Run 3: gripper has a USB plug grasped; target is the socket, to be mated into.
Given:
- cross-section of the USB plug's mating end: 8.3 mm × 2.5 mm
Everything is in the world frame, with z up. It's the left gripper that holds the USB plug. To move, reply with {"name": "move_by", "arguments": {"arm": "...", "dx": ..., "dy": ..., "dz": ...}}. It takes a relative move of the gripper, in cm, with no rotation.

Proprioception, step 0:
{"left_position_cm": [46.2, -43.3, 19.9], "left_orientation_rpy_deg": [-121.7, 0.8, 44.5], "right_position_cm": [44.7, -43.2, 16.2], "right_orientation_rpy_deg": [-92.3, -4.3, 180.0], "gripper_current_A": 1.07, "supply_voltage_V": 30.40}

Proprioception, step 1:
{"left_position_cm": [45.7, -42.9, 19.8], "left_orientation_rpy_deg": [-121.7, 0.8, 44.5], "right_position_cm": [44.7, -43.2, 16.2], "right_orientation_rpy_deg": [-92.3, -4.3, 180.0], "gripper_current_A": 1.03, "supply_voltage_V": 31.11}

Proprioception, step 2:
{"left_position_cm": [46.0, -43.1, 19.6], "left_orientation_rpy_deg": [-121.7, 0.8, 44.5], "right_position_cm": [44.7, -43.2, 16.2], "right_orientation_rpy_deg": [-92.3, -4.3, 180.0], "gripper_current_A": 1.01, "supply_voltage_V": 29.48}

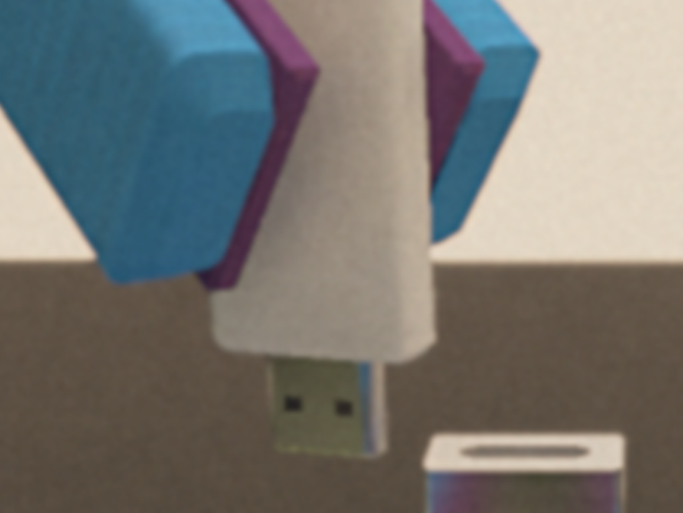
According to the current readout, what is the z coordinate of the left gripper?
19.6 cm
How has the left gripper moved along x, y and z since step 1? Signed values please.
[0.3, -0.2, -0.2]
